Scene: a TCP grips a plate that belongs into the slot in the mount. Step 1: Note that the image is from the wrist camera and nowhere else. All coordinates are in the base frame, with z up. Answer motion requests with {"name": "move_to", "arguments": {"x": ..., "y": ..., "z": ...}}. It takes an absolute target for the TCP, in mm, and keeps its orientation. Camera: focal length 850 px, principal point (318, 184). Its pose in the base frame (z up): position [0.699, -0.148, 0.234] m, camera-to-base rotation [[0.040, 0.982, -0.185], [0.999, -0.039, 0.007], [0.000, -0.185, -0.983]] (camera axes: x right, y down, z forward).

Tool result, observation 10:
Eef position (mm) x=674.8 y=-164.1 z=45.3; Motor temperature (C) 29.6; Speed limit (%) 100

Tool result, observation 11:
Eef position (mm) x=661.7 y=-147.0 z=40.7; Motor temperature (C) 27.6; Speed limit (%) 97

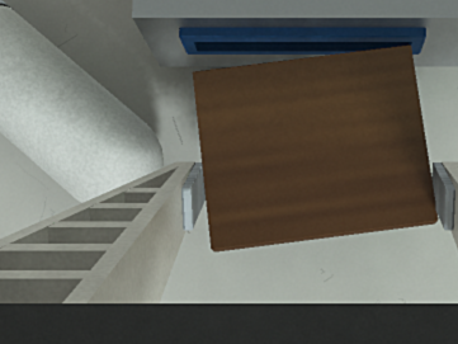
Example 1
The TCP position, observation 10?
x=674.8 y=-164.1 z=45.3

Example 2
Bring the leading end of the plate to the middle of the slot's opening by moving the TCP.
{"name": "move_to", "arguments": {"x": 655.9, "y": -146.7, "z": 34.9}}
